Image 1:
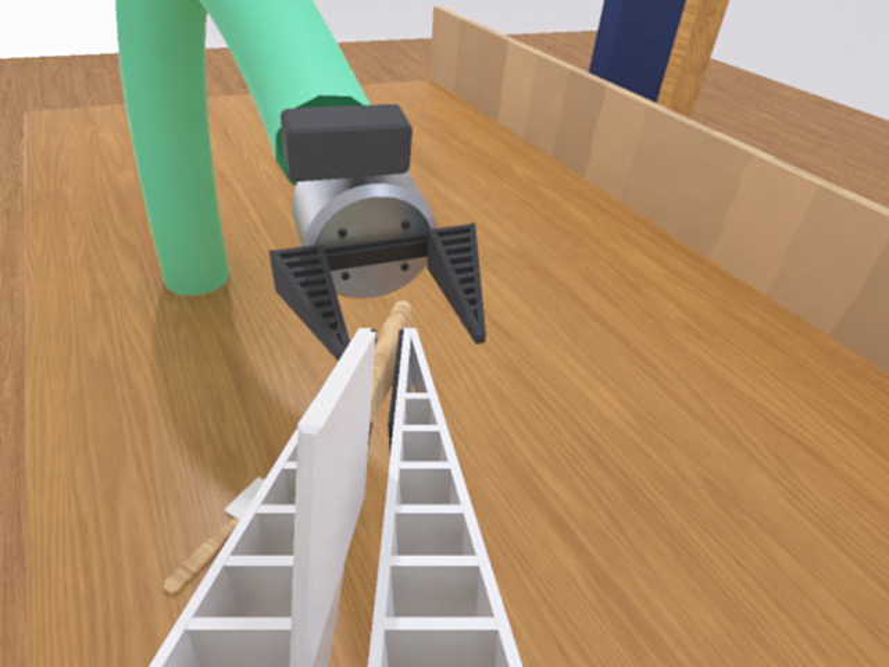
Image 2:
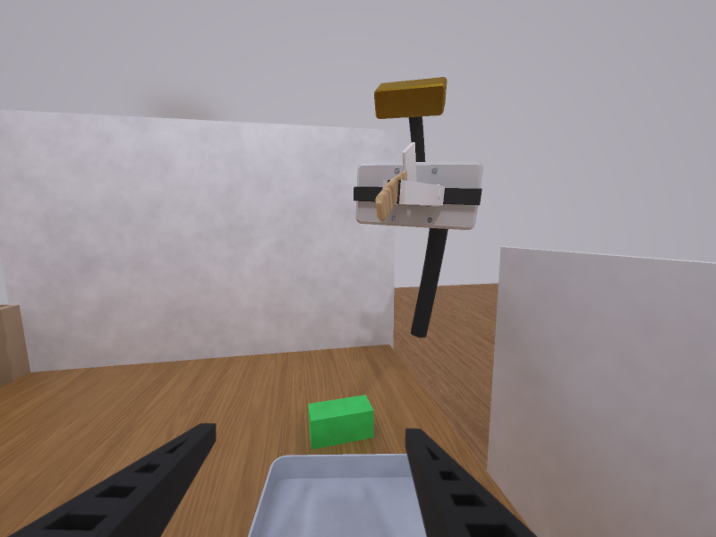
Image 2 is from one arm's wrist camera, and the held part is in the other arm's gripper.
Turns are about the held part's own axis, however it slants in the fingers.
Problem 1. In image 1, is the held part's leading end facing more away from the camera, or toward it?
away
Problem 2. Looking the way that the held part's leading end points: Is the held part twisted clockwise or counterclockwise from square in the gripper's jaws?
clockwise
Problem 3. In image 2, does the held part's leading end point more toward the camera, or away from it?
toward
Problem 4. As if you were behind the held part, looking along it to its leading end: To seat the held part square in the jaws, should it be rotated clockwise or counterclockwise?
counterclockwise
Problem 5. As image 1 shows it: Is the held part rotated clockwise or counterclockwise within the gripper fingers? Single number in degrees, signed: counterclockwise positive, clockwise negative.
-5
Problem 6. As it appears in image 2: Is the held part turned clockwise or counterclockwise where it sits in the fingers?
counterclockwise
